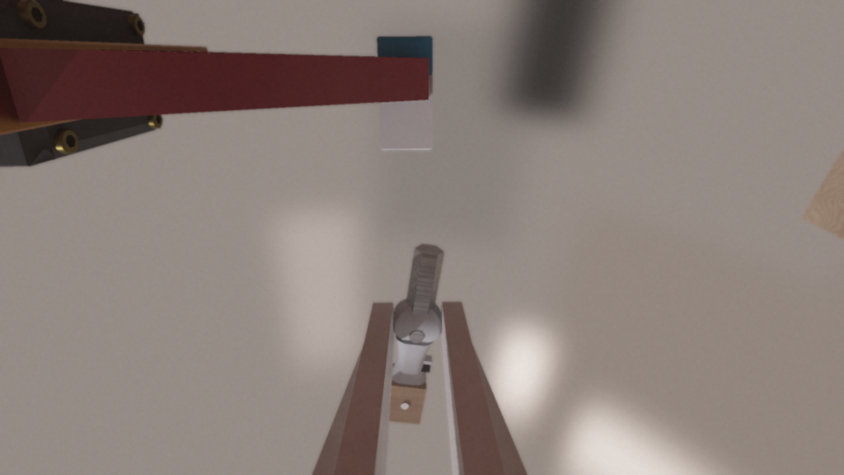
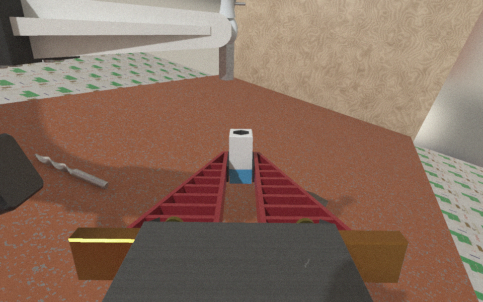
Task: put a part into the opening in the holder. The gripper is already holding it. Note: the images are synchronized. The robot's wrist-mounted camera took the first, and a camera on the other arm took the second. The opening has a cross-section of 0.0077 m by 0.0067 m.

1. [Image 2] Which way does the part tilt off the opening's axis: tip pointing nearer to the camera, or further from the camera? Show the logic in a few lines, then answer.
If it were straight, the part would be seen about 83° from end-on
It's seen about 74° from end-on
Its tail end leans 83 - 74 = 9° nearer to the camera, so its tip points further from the camera
=> further
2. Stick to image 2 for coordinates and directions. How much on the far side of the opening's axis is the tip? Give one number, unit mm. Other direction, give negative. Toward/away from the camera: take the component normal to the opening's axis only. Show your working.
Image 2: tip at (226, 78), opening at (241, 132)
Image 1: tip at (429, 249), opening at (407, 146)
Let g be the gap along the axis, d the offset away from image 2's camera, and s the offset to the right in image 2
s ≈ -6.9 mm
In image 2 it looks 24.3 mm out along the axis: 0.96 g + 0.29 d + 0.01 s = 24.3
In image 1 it looks 5.1 mm across the axis (right is positive): 1.0 d + 0.04 s = 5.1
Solving: g = 23.8 mm, d = 5.4 mm
=> 5.4
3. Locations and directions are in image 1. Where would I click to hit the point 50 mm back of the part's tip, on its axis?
(402, 408)
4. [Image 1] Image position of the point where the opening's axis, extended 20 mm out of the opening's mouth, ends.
(408, 224)
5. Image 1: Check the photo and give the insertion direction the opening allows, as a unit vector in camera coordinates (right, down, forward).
[-0.01, -0.93, -0.36]
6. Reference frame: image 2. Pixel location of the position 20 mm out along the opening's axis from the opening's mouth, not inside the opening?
(241, 89)
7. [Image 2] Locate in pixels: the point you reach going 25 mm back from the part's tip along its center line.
(227, 18)
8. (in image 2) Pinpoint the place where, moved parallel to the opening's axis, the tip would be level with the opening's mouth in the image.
(226, 129)
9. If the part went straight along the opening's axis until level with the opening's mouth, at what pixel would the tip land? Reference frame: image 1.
(429, 151)
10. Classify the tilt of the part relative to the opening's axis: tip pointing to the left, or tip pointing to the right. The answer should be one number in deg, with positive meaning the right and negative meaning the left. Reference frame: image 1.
9
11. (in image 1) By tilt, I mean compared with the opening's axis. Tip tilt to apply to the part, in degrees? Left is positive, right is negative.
+9°
